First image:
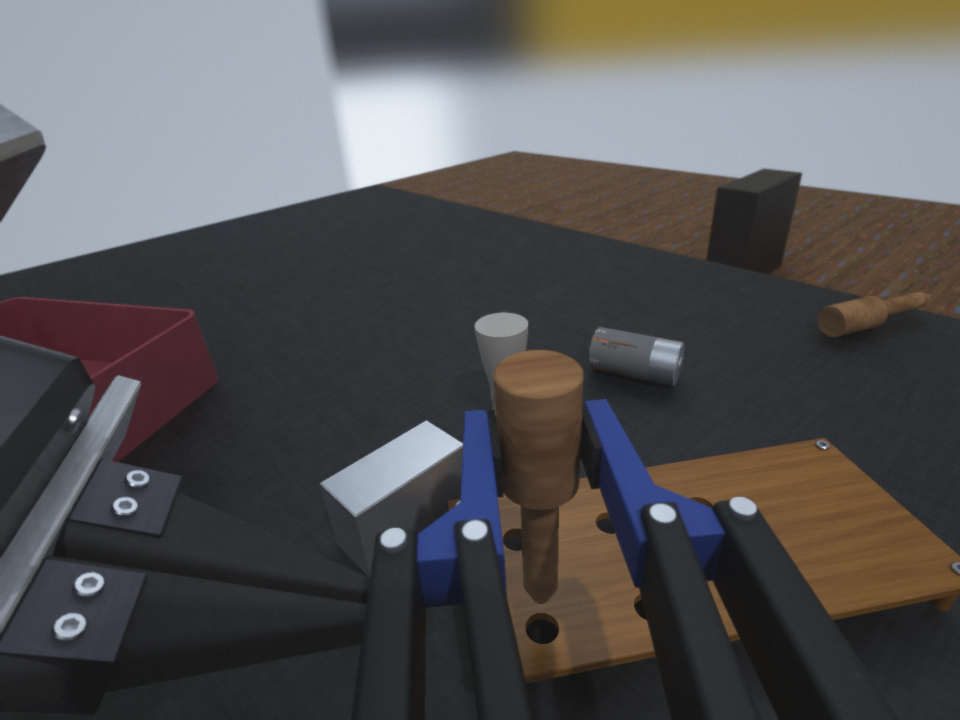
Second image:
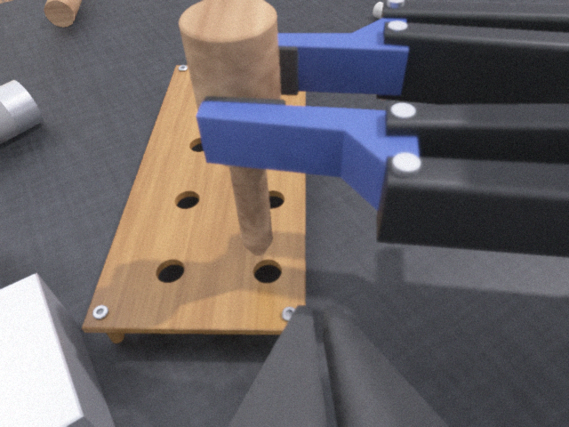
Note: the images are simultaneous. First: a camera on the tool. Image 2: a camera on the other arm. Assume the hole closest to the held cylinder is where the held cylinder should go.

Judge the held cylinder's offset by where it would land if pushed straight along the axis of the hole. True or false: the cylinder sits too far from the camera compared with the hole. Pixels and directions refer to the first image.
True

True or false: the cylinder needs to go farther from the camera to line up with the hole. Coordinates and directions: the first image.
False
